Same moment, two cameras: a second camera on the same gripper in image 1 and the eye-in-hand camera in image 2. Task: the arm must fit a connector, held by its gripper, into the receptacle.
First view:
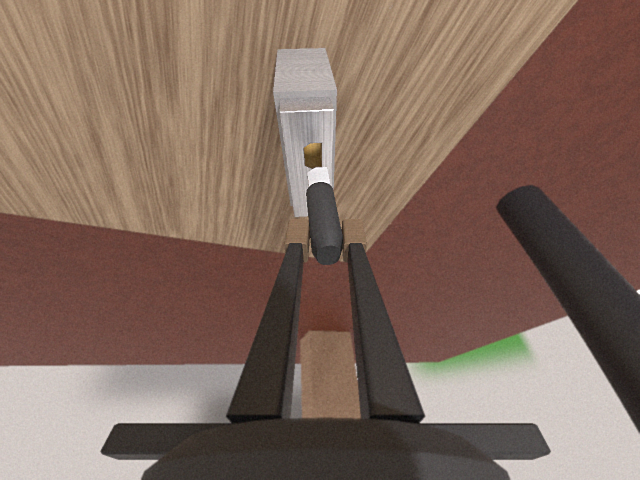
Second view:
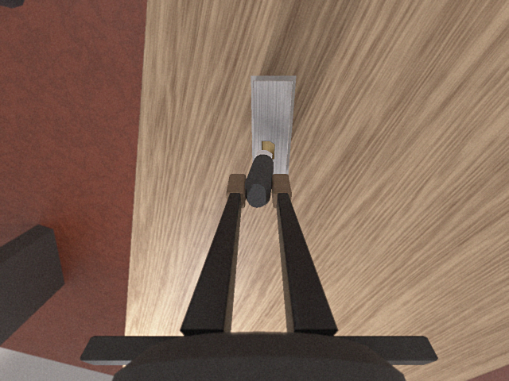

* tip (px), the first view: (317, 180)
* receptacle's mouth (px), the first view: (313, 156)
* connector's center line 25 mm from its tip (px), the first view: (321, 209)
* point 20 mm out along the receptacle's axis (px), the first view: (314, 175)
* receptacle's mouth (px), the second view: (268, 151)
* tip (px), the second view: (265, 161)
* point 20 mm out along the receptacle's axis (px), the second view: (266, 159)
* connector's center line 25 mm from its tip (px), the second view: (261, 173)
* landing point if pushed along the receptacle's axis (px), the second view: (266, 151)
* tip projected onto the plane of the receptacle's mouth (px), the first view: (314, 156)

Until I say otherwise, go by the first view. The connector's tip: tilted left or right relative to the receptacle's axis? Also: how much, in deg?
1.6° left

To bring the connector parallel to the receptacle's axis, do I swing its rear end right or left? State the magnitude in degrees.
1.6° left

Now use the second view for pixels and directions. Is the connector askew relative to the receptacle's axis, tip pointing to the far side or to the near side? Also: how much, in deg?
0.4° to the near side
